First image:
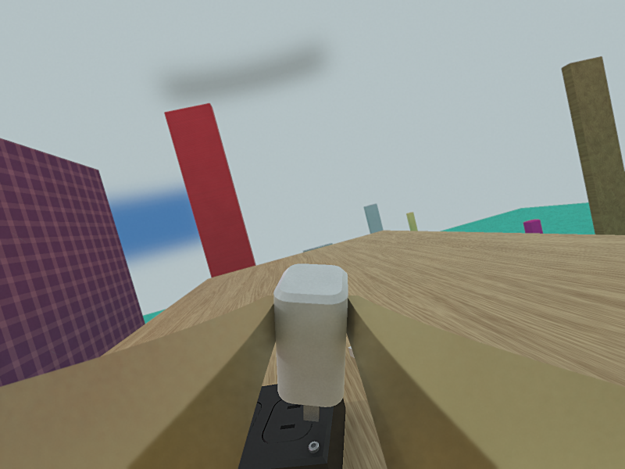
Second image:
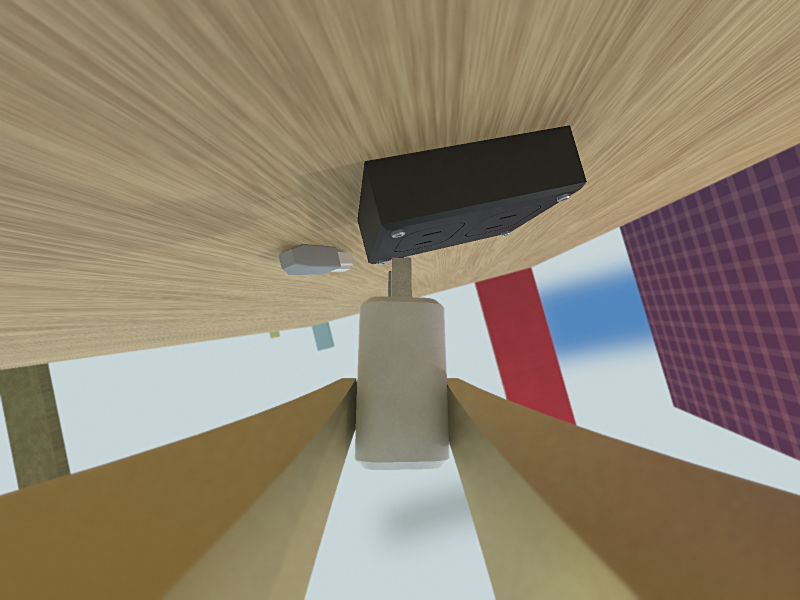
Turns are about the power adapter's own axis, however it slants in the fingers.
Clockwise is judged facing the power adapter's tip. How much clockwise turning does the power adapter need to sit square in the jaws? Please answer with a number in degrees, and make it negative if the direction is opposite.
6.8
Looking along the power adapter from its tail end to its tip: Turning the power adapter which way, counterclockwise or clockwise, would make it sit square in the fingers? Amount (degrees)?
counterclockwise, 6.8 degrees
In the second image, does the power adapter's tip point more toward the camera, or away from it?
away
